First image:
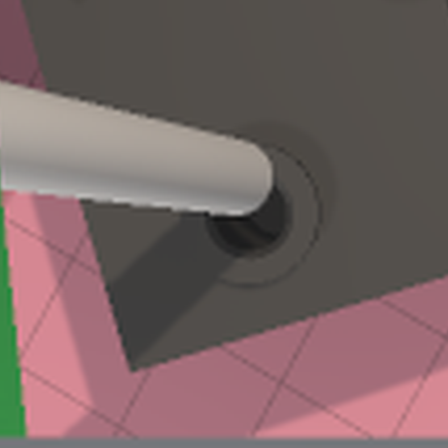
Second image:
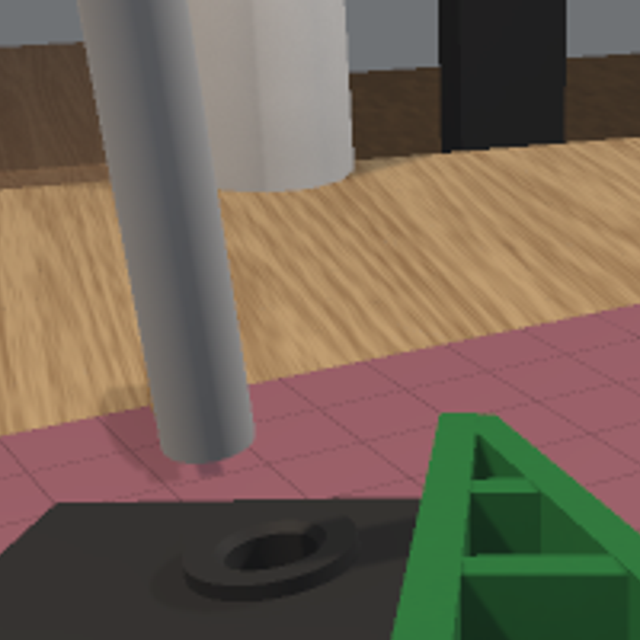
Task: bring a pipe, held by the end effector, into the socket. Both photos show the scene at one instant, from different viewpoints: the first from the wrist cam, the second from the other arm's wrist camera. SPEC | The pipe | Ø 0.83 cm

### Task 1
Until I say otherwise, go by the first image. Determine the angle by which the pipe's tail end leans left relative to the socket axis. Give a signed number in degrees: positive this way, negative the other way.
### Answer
7.0
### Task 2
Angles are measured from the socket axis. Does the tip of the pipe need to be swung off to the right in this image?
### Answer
No.
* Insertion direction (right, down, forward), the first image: [0.03, 0.03, 1.00]
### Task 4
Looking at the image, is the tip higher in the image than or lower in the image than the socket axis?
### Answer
Higher
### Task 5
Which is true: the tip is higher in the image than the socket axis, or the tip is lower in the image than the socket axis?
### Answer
Higher
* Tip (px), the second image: (208, 439)
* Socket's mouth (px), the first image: (249, 213)
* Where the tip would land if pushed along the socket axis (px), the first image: (253, 172)
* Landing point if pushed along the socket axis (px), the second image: (233, 566)
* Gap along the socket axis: 12.5 mm
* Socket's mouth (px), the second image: (269, 544)
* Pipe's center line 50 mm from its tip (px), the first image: (77, 149)
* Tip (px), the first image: (236, 177)
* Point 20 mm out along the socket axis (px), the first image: (220, 226)
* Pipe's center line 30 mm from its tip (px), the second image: (151, 113)
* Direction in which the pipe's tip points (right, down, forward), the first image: [0.15, 0.12, 0.98]
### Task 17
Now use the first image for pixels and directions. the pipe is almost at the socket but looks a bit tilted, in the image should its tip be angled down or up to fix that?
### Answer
its tip should be angled up.
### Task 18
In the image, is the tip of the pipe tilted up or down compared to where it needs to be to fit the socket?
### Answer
down
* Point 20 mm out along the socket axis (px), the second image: (231, 341)
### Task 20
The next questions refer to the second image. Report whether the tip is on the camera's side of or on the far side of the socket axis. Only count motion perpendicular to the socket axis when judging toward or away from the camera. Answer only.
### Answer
Camera's side
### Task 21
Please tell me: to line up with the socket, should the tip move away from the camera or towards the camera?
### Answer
Away
